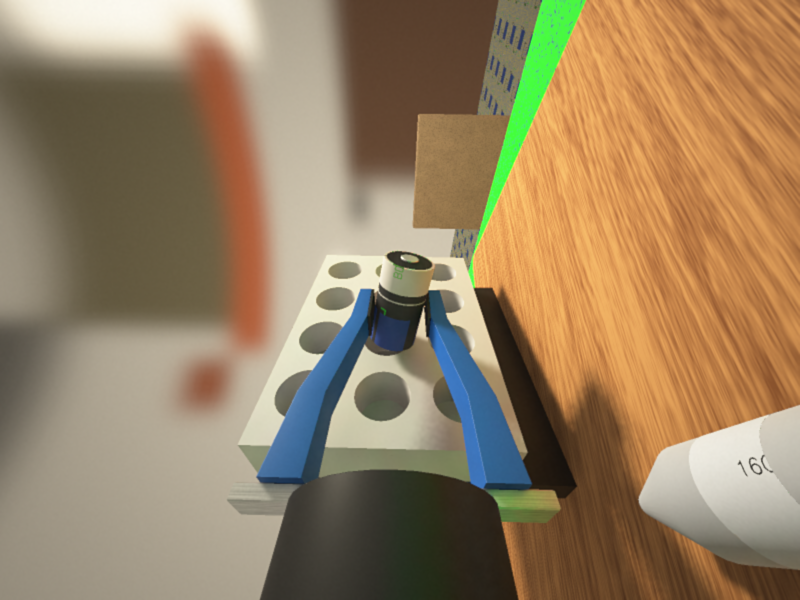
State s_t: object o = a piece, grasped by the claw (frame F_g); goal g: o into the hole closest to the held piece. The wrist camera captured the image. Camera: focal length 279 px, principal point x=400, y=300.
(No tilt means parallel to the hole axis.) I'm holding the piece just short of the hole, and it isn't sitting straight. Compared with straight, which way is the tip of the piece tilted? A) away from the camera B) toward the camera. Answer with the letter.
B

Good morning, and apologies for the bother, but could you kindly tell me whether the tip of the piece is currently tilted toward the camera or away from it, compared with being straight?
Toward

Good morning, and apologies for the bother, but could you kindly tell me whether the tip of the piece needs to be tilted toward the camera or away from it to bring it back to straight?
Away

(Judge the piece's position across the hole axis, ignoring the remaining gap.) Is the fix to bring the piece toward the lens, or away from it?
Away from the lens, 5.1 mm.

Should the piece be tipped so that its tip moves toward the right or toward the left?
Its tip should move toward the right.

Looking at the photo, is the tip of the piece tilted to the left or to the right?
To the left.

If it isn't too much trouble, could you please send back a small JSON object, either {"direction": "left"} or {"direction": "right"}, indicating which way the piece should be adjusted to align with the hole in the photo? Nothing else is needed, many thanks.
{"direction": "left"}

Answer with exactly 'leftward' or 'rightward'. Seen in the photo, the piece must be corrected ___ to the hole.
leftward

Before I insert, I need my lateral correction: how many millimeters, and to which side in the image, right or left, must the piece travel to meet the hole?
4.1 mm, left
